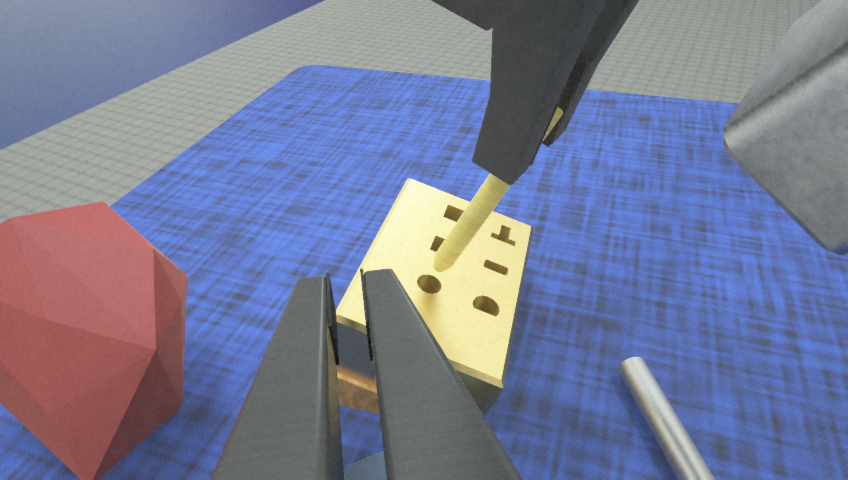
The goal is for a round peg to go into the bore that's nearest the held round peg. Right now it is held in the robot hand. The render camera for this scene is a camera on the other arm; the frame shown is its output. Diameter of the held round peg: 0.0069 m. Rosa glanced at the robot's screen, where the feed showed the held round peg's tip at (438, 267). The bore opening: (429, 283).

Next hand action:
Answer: Tilt the round peg's tail end 10 deg to the left and 3 deg toward the viewer, pivoting on its tip. Shift the round peg 0.7 mm to the left and 2.9 mm toward the viewer. Then guide it straight in.
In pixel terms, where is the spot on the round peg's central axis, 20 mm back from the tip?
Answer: (467, 225)
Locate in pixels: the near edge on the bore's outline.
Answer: (425, 292)
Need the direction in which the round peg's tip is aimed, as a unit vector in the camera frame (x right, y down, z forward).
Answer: [-0.43, 0.66, 0.61]
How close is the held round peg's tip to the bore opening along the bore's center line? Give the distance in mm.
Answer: 5.5 mm
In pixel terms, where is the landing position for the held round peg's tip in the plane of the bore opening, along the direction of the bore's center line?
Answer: (433, 278)
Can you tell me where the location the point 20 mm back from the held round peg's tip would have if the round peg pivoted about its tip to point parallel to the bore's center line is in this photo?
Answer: (457, 223)
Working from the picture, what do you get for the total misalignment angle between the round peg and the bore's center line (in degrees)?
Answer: 10
